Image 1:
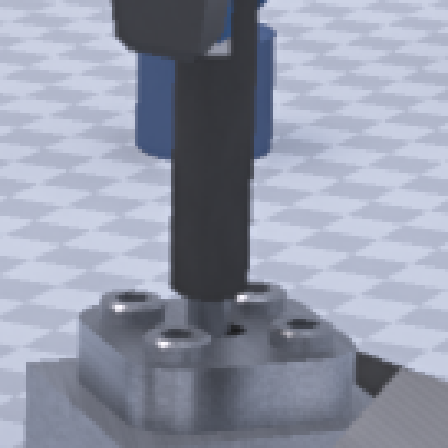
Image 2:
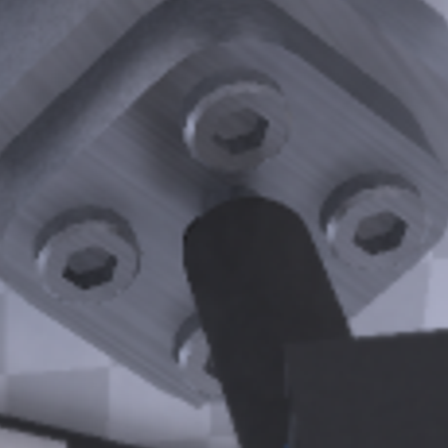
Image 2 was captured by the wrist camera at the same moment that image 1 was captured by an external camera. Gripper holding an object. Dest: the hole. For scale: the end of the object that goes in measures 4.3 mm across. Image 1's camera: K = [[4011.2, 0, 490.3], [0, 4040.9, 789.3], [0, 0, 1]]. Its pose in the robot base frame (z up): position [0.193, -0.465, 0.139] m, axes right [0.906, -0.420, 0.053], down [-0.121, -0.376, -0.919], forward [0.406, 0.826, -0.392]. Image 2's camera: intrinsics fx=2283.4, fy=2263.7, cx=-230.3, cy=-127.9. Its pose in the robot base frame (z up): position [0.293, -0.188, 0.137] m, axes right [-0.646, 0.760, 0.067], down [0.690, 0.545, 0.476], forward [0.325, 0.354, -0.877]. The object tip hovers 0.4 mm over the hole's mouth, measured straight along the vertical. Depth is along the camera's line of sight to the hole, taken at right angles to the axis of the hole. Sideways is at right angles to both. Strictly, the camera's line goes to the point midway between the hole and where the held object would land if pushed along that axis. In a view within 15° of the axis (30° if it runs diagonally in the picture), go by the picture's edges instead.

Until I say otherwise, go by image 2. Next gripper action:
Swing the object's rear end 9 degrees away from the camera, pivoting on its tip. Shift the object 1.4 mm left and 1.8 mm away from the camera. Then guide it straight in.

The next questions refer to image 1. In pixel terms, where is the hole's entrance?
(223,330)

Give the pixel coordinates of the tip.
(207,330)

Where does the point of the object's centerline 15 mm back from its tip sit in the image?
(211,191)

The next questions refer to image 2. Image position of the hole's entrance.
(218,237)

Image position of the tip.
(233,213)

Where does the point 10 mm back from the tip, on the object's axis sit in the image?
(263,296)

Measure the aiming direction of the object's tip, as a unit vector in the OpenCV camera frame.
[0.01, -0.35, 0.94]

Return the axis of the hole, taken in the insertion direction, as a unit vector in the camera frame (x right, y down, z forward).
[-0.07, -0.48, 0.88]

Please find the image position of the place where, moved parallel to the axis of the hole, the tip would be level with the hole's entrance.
(231,209)

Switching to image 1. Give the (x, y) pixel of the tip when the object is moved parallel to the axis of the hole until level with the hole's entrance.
(207,334)

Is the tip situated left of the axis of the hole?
Yes
